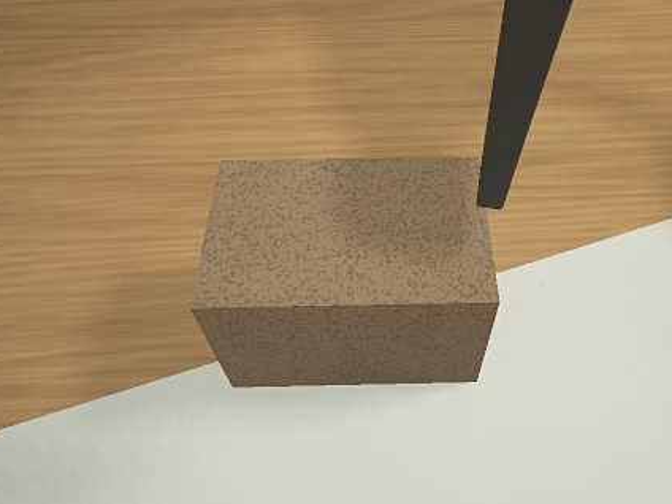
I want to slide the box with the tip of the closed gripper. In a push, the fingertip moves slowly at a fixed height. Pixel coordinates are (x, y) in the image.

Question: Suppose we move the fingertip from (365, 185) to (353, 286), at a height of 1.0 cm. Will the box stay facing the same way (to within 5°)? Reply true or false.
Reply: true

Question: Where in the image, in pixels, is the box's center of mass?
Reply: (352, 274)

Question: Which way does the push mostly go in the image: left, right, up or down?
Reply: down
